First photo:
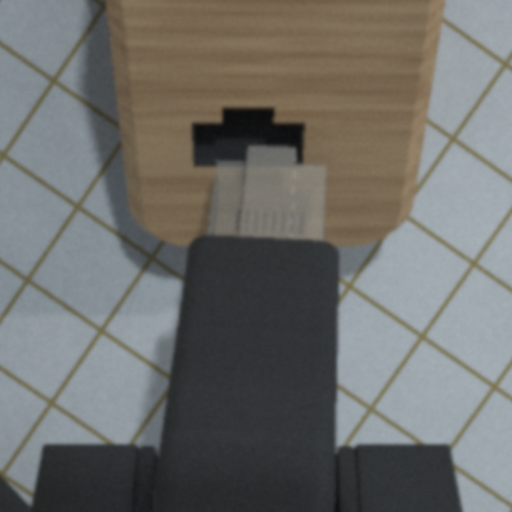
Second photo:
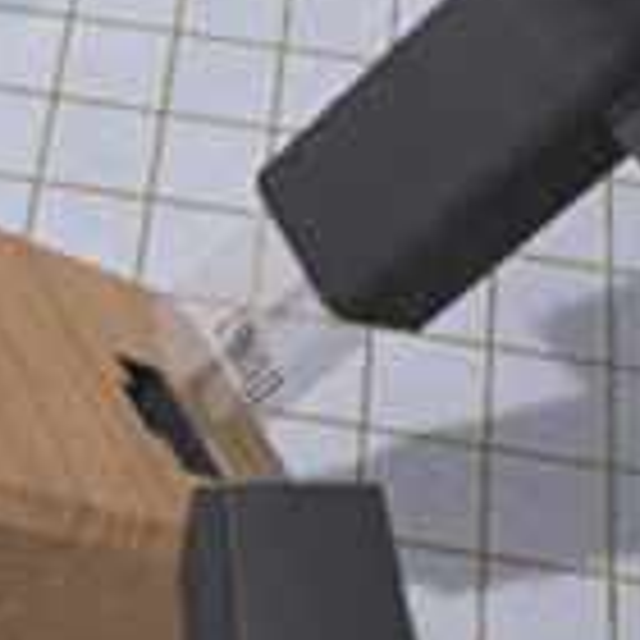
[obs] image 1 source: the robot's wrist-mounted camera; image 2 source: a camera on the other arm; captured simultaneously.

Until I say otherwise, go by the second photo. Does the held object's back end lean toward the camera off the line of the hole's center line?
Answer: Yes

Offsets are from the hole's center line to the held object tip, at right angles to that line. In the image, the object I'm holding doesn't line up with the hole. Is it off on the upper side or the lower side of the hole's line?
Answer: upper

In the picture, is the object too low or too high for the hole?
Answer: It's too high in the picture.

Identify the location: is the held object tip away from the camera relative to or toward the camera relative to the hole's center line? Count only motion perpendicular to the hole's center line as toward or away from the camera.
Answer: Away

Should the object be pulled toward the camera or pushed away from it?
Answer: pulled
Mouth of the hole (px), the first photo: (248,145)
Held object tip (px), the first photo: (271,185)
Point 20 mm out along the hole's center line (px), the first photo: (248,293)
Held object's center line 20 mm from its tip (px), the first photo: (260,316)
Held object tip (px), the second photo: (205,369)
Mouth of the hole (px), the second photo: (171,418)
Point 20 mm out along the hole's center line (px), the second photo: (357,261)
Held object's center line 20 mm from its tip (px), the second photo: (378,216)
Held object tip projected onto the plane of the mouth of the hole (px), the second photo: (170,399)
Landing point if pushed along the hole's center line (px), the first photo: (270,158)

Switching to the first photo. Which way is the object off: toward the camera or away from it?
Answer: Away from the camera, 2.2 mm.
